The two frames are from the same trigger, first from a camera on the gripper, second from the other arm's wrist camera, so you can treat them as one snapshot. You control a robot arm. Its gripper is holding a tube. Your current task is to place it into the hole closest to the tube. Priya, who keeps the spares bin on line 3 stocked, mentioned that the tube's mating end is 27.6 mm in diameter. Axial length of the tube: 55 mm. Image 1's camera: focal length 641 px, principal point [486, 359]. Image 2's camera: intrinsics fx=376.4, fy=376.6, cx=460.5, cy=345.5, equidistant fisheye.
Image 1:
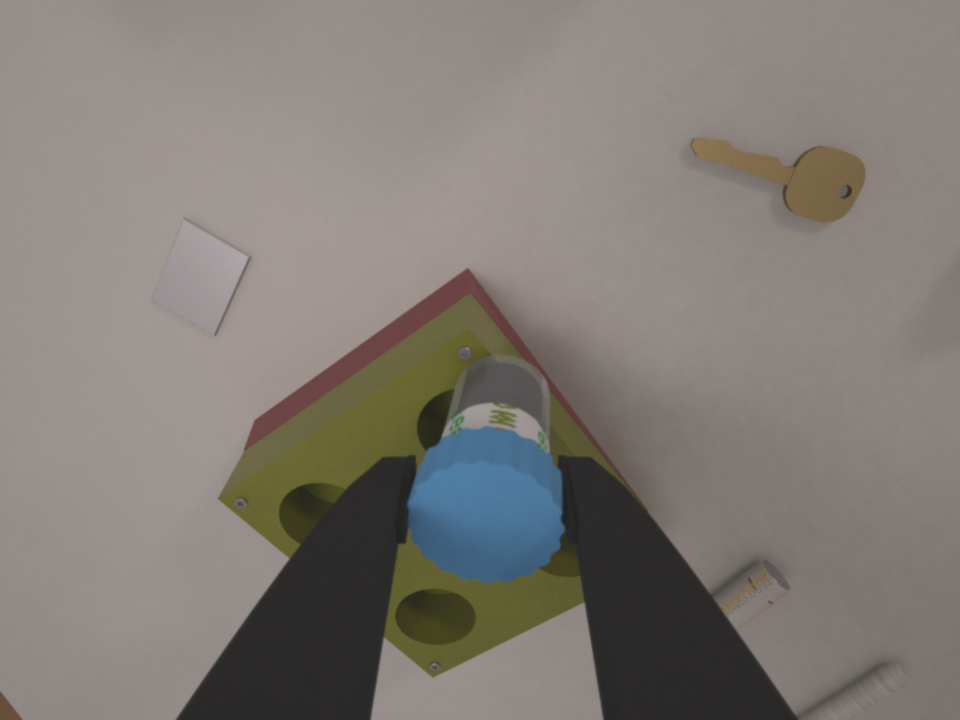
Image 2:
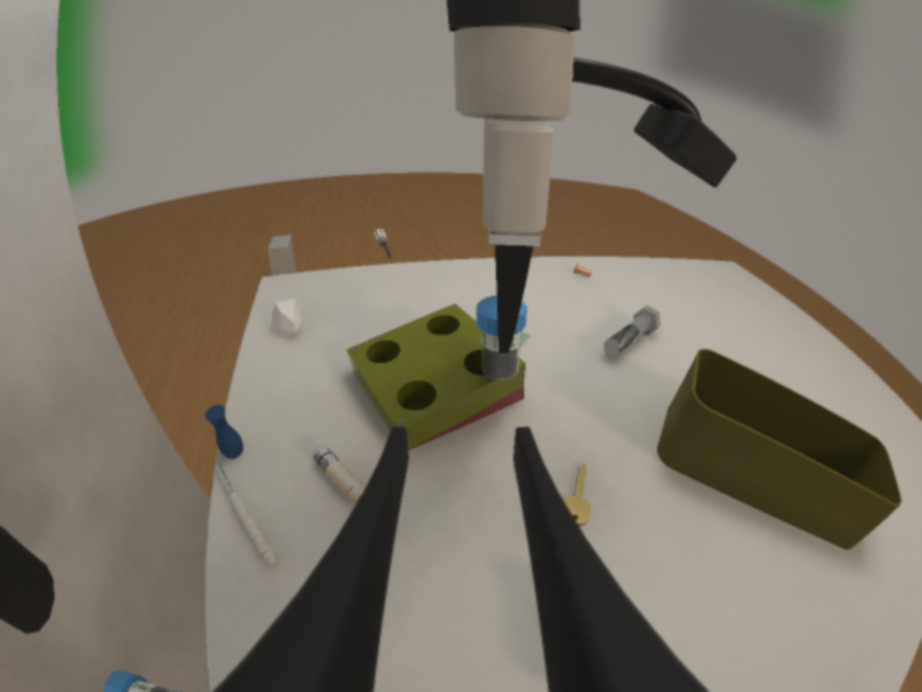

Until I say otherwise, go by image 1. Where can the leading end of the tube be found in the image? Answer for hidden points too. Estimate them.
[502, 395]
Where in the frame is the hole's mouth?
[465, 429]
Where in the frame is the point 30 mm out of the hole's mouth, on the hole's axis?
[461, 494]
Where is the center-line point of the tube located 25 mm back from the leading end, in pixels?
[495, 445]
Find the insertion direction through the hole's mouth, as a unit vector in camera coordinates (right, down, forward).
[0.00, -0.47, 0.88]
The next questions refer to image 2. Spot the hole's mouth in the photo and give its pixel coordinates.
[482, 361]
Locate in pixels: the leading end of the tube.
[500, 369]
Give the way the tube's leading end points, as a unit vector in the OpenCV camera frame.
[0.04, 0.81, 0.58]
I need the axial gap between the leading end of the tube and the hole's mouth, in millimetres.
2
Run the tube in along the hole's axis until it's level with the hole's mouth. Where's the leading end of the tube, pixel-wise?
[500, 372]
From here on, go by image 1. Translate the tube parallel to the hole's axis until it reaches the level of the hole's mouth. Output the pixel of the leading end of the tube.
[502, 390]
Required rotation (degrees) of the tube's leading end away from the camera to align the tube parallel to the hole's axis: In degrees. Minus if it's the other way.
0
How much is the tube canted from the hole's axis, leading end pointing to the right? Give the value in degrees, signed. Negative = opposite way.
5
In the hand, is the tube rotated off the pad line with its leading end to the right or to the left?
Right
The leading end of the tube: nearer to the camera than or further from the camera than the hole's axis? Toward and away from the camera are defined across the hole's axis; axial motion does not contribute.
Nearer
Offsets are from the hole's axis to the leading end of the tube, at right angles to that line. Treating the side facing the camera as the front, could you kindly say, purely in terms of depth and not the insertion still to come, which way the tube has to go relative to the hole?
Toward the back
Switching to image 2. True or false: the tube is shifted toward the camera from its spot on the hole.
True
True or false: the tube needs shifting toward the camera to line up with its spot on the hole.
False
